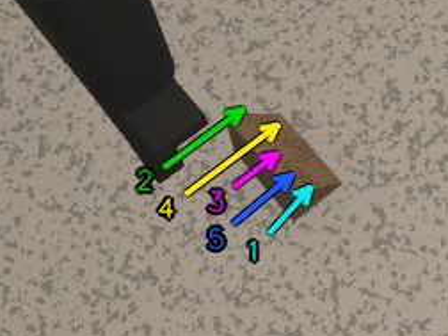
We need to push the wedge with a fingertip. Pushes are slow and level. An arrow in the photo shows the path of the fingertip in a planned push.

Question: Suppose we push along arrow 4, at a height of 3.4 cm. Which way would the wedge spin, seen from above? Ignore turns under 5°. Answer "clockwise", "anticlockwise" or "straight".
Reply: clockwise
